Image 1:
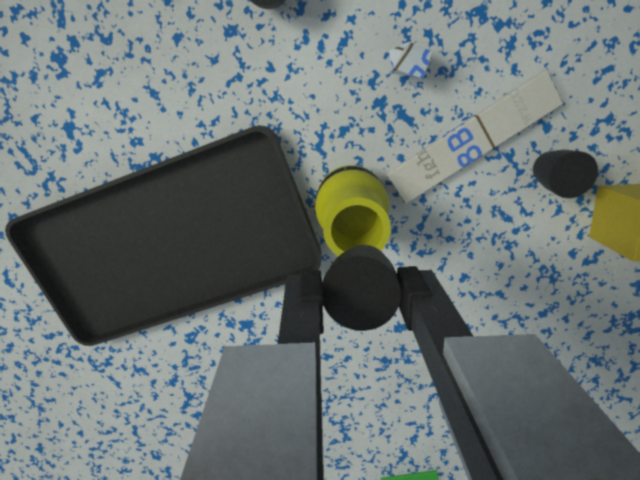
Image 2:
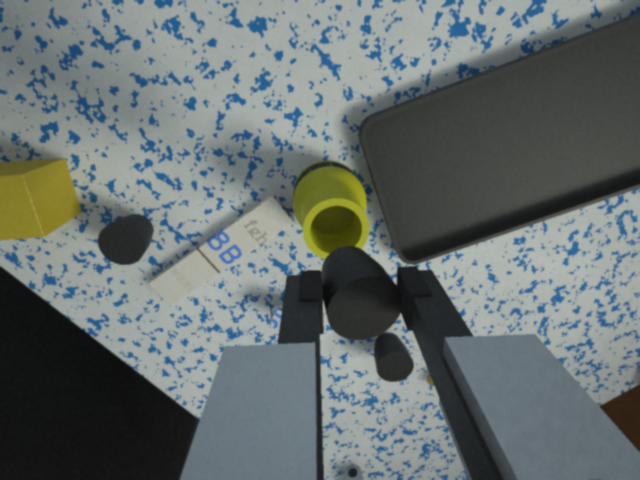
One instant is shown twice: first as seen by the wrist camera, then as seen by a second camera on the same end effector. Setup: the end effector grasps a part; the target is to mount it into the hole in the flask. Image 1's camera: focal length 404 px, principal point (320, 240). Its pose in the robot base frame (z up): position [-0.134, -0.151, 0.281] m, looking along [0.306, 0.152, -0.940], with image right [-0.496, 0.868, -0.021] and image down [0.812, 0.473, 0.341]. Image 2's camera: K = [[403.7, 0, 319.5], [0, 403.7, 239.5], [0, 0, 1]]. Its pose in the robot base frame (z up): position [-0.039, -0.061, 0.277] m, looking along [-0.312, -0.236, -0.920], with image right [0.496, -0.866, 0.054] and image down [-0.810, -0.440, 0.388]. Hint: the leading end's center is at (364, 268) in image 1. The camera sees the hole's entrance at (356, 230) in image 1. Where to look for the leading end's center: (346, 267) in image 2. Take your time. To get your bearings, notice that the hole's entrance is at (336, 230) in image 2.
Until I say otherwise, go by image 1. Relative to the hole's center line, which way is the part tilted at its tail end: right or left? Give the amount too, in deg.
left, 7°
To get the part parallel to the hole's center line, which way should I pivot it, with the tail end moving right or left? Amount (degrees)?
right, 7°
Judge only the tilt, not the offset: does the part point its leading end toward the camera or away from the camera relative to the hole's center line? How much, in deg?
away, 7°
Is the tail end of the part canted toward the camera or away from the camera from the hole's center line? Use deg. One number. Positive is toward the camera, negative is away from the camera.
7
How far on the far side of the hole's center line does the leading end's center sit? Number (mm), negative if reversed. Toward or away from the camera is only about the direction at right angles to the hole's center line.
1.2
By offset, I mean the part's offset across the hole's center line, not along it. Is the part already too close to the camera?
No
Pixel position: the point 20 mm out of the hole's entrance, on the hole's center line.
(360, 245)
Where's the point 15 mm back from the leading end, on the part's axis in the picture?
(361, 283)
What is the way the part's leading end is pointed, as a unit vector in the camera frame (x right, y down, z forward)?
[0.16, -0.25, 0.96]
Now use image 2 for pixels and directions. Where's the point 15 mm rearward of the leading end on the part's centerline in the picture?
(357, 291)
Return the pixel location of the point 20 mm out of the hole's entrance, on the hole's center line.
(340, 248)
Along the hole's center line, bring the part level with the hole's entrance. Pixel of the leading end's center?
(336, 228)
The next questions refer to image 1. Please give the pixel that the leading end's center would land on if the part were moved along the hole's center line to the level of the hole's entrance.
(357, 232)
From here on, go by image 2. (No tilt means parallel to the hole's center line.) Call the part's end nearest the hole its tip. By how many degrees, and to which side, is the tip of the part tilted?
6° to the left
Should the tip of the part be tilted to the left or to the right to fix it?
The tip should be tilted to the right.
